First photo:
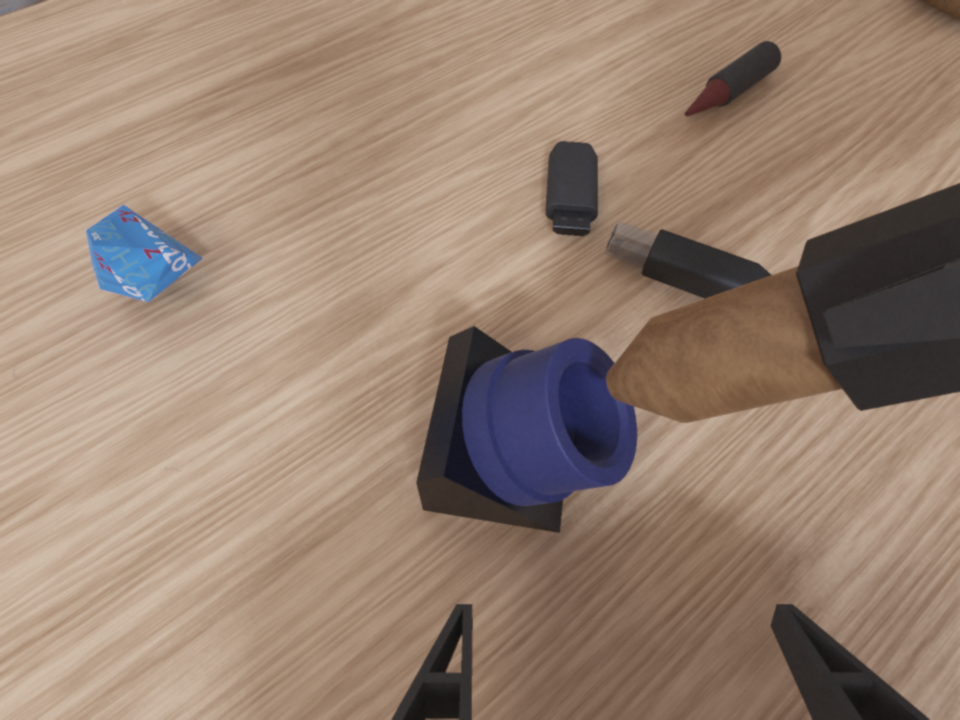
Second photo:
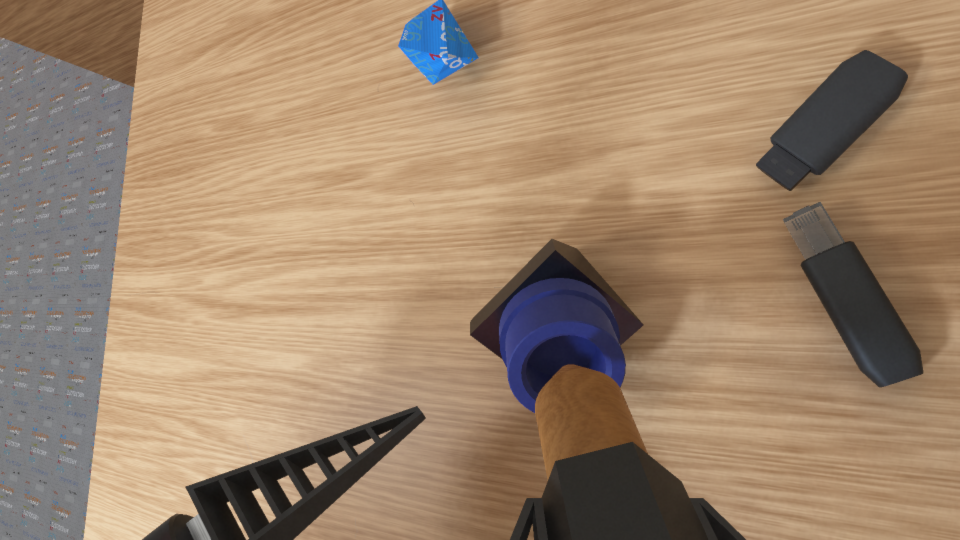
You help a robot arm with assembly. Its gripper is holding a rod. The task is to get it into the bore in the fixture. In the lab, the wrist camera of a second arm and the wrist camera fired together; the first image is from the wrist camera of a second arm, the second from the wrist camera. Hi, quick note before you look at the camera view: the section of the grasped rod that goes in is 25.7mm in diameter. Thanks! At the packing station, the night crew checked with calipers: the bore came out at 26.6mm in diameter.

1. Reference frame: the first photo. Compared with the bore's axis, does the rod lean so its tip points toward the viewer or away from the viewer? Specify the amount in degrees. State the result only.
toward, 2 deg
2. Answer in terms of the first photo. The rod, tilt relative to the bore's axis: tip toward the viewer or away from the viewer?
toward
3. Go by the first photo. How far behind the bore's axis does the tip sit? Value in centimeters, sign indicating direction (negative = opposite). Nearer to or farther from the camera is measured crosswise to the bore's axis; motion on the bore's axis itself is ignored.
-0.10
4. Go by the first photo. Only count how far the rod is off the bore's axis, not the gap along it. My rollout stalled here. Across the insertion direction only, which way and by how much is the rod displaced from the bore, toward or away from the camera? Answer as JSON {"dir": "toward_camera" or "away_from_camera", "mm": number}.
{"dir": "toward_camera", "mm": 1.0}
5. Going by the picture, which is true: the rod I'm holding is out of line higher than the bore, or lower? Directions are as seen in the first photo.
higher
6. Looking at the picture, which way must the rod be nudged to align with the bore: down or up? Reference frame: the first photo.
Down
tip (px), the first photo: [615, 385]
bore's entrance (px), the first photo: [595, 409]
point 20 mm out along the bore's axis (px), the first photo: [665, 391]
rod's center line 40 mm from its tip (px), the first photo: [781, 337]
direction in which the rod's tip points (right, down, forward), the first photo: [-0.71, 0.27, 0.65]
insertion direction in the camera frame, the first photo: [-0.69, 0.27, 0.67]
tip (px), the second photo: [569, 375]
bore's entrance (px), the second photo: [566, 372]
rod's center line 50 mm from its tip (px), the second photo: [607, 500]
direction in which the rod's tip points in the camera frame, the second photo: [-0.03, -0.42, 0.91]
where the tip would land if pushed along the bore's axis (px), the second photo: [566, 360]
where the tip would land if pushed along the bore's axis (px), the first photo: [588, 392]
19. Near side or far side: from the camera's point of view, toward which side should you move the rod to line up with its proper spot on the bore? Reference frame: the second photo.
Far side
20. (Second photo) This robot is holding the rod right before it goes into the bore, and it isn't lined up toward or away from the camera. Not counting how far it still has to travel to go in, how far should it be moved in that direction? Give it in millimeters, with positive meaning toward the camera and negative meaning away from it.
-4.7 mm
